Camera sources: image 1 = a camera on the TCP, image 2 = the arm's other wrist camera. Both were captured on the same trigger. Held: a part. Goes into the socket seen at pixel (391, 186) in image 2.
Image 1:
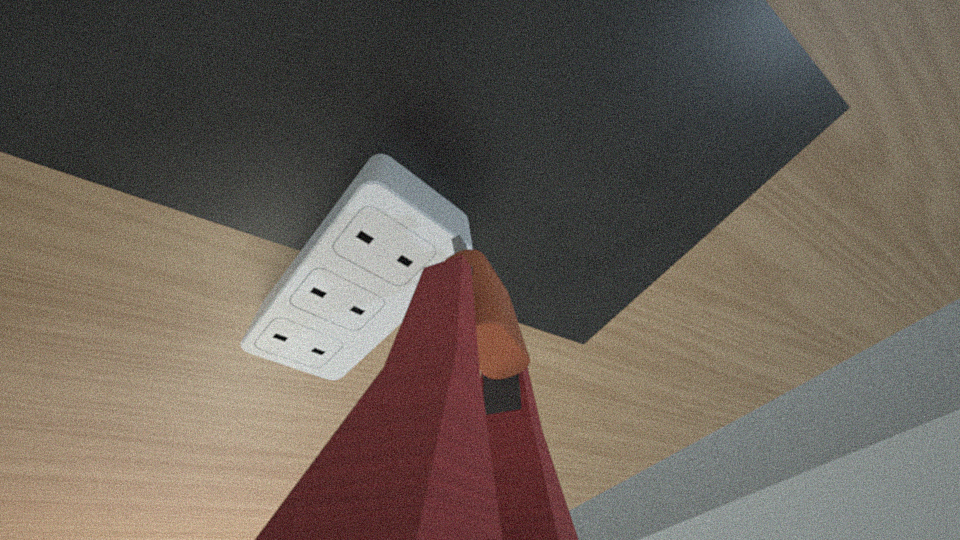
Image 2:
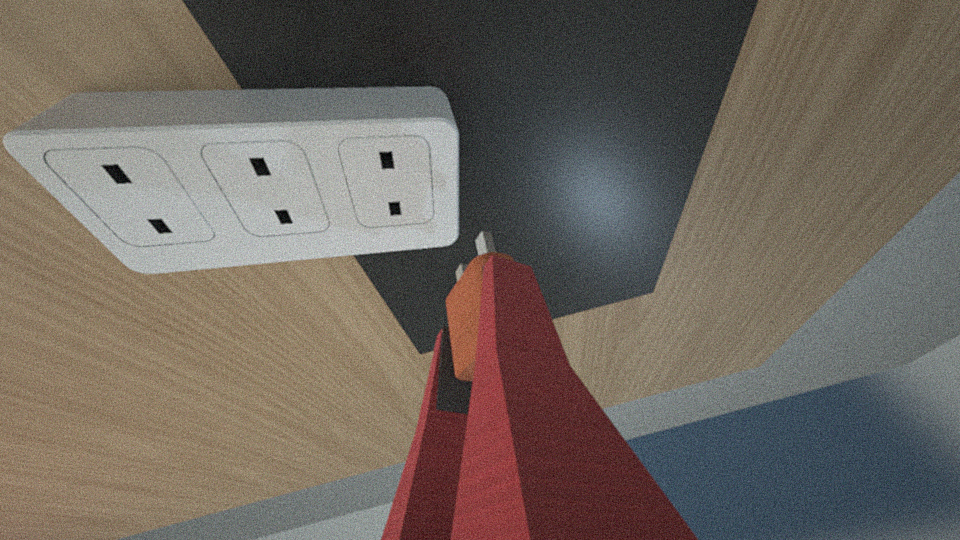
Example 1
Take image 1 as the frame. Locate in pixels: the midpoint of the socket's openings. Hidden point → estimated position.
(385, 249)
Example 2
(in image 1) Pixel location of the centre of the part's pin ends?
(470, 257)
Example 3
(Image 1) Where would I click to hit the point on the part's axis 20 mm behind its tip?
(478, 290)
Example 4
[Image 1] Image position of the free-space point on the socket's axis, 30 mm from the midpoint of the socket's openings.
(378, 293)
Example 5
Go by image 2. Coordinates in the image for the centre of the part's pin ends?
(472, 252)
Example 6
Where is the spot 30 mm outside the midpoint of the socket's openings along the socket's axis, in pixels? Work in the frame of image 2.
(392, 235)
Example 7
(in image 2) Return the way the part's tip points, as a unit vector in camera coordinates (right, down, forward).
[-0.17, -0.80, 0.57]
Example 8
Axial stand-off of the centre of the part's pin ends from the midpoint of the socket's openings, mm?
16.7 mm
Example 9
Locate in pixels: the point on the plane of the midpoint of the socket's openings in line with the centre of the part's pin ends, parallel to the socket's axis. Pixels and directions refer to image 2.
(465, 227)
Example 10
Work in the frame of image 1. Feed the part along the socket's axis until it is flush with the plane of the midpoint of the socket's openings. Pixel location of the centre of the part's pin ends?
(466, 235)
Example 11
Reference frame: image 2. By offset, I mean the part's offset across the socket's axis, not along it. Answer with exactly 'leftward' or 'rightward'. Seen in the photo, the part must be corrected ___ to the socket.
leftward
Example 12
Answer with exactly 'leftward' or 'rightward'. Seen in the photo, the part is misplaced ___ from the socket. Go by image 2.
rightward
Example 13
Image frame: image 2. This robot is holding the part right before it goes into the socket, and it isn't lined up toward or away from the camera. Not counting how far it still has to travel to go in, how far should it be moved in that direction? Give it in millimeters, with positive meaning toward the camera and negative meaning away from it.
+26.7 mm
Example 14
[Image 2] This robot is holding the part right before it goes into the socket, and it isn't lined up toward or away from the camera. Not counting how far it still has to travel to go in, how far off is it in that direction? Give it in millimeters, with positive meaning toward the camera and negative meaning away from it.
-26.7 mm
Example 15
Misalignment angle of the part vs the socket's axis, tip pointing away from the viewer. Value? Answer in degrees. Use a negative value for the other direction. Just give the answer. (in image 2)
-7
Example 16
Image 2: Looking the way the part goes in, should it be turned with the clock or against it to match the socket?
Against it
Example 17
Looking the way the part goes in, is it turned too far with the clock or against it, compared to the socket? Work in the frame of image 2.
With it
